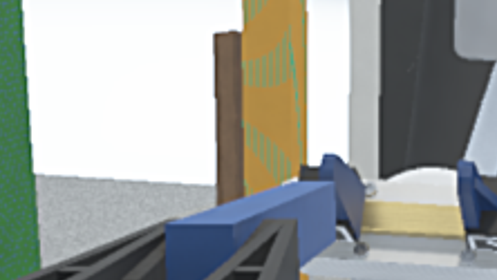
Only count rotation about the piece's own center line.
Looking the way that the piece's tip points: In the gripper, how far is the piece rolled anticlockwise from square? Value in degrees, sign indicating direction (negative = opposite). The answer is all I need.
0
